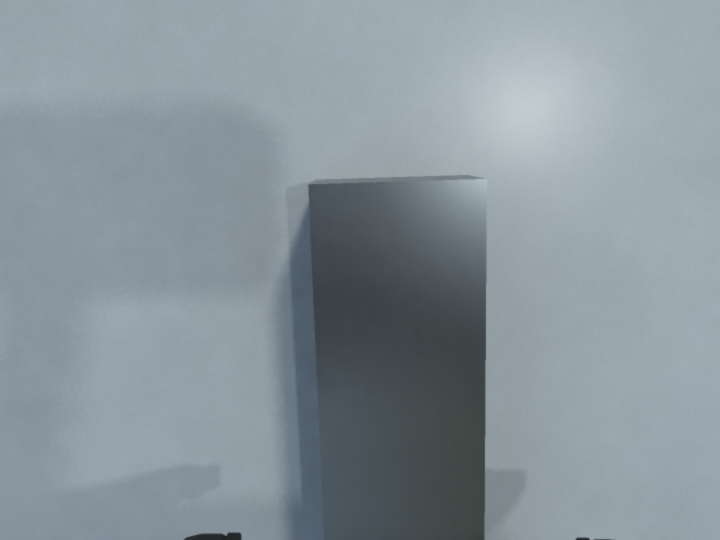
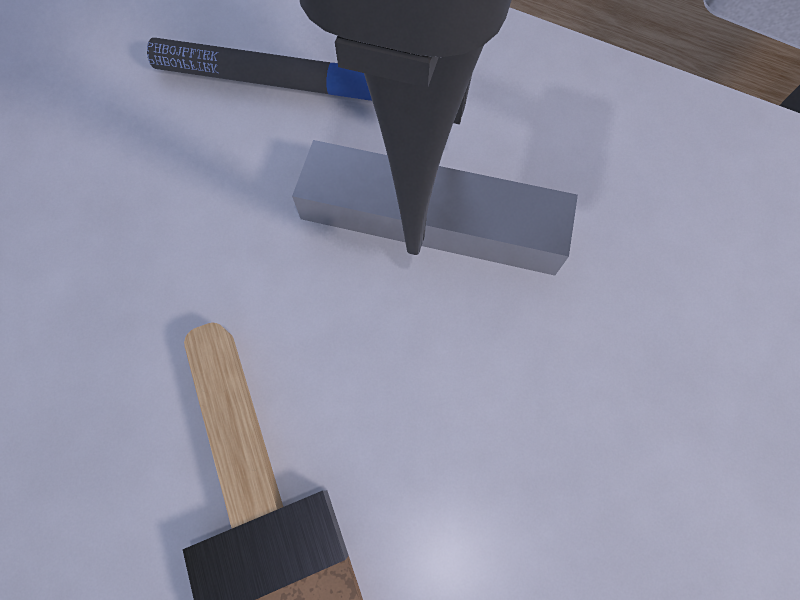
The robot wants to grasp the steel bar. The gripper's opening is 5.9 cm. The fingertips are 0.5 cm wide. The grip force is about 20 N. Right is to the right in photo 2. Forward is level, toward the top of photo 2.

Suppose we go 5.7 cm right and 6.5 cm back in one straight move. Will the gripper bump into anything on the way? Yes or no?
No
